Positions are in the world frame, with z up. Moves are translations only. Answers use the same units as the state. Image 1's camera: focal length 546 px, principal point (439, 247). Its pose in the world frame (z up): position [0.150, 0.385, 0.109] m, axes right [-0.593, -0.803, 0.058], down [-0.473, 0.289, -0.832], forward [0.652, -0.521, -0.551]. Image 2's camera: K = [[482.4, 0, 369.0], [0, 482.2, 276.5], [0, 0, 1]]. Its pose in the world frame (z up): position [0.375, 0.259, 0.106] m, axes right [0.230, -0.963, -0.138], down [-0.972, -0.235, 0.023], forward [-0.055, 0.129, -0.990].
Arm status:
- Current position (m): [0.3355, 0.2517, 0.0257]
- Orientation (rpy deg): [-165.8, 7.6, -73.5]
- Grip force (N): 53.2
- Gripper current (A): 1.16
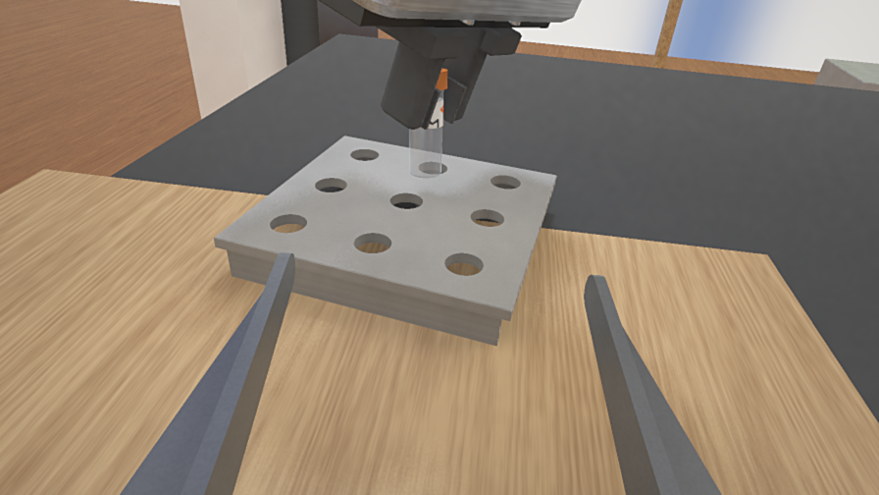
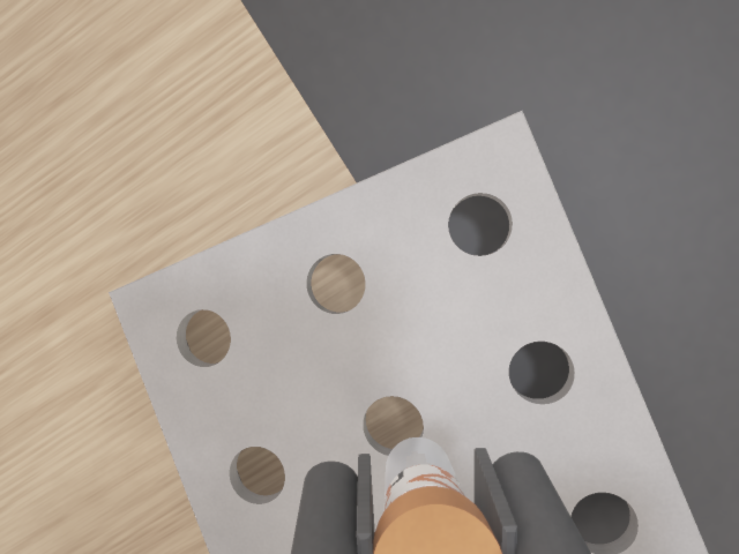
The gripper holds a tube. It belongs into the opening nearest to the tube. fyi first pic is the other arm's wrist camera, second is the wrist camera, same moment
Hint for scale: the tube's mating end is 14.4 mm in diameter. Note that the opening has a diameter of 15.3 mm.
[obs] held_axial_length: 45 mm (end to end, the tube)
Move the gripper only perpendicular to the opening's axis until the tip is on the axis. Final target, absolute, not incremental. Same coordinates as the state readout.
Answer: [0.3387, 0.2594, 0.0257]
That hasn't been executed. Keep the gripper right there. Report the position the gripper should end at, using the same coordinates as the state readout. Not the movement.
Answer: [0.3355, 0.2517, 0.0257]
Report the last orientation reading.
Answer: [-165.8, 7.6, -73.5]
